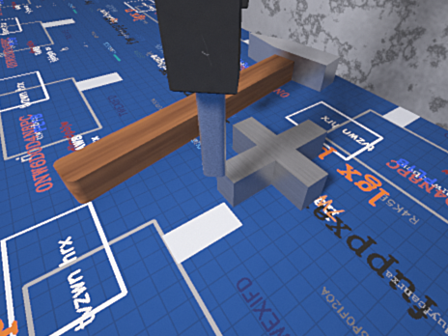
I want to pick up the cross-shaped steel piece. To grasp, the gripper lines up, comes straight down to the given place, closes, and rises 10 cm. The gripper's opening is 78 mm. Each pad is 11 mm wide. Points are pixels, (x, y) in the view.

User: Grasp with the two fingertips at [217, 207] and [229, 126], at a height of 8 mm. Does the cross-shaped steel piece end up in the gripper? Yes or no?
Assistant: No
